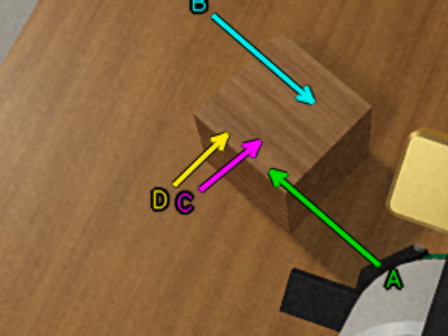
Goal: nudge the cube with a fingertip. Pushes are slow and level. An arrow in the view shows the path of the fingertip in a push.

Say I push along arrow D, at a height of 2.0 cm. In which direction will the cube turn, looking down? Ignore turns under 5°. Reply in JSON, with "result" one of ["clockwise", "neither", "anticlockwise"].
{"result": "clockwise"}
